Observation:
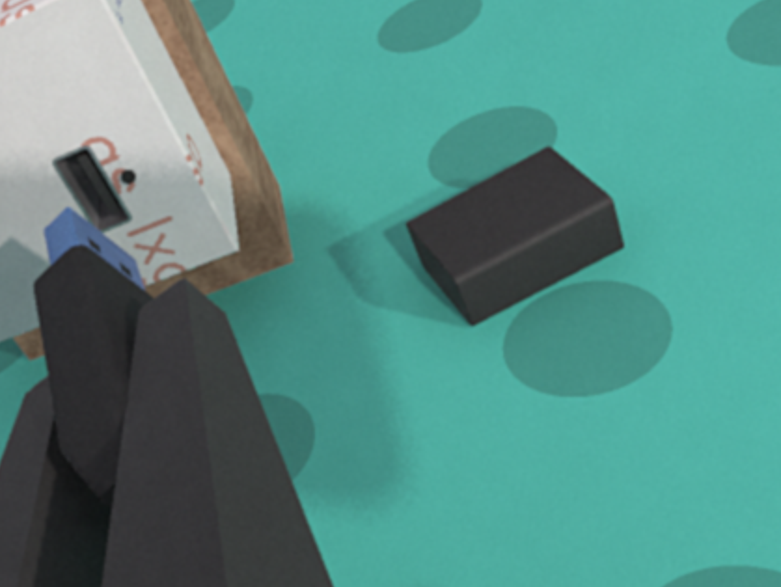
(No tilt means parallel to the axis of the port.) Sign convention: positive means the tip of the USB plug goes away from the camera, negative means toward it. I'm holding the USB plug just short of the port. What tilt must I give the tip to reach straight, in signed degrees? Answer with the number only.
-5

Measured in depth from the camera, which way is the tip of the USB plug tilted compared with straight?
Away from the camera

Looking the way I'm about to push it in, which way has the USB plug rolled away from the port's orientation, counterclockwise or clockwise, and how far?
Counterclockwise, 17°.

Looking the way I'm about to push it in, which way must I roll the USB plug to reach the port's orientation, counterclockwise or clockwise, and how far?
Clockwise, 17°.

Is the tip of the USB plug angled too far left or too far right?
Too far left
